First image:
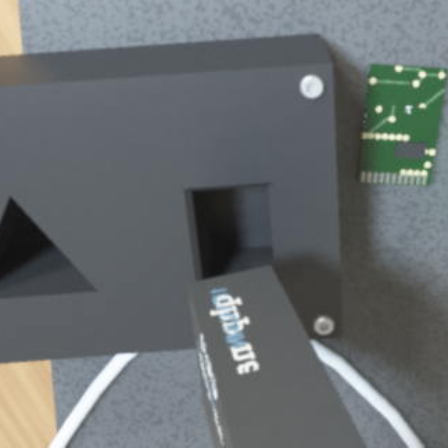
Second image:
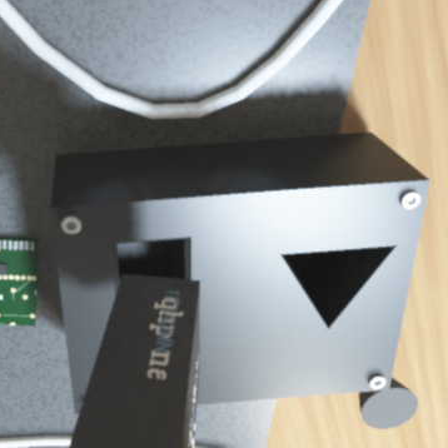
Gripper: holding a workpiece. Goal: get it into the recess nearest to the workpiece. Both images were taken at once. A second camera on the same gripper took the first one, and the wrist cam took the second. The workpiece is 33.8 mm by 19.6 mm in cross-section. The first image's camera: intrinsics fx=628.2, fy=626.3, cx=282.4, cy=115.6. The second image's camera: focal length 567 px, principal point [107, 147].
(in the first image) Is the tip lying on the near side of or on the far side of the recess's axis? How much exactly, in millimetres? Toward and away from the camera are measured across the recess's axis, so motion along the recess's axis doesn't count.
Far side, 8 mm
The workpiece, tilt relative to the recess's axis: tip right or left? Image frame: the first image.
Left
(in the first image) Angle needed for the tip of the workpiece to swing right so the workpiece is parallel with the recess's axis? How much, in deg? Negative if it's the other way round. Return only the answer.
15
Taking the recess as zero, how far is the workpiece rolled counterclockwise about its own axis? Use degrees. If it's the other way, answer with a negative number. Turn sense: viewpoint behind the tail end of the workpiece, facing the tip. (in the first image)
0
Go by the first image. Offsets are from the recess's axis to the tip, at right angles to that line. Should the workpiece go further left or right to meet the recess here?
left
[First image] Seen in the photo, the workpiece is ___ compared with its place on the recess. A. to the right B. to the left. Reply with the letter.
A
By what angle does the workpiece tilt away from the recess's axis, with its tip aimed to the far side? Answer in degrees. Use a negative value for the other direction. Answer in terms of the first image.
2
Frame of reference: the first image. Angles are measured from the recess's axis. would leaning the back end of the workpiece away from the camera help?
yes
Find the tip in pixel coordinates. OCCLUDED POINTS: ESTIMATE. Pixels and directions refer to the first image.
[236, 334]
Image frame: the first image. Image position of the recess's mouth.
[235, 248]
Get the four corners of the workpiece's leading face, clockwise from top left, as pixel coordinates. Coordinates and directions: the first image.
[187, 283], [270, 264], [279, 380], [203, 401]
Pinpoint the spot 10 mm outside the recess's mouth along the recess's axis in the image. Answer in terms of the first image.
[233, 268]
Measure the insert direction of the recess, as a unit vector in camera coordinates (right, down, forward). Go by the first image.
[-0.04, -0.33, 0.94]
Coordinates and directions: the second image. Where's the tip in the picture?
[162, 329]
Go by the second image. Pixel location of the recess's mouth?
[153, 291]
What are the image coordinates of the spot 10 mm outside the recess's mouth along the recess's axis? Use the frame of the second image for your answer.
[157, 313]
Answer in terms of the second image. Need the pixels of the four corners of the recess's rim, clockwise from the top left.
[117, 247], [185, 241], [186, 332], [123, 337]
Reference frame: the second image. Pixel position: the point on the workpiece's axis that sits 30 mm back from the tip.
[144, 425]
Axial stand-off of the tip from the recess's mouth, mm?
26 mm
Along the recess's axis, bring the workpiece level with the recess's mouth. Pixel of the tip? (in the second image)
[151, 270]
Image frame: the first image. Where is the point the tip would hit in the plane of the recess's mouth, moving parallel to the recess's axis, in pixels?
[239, 273]
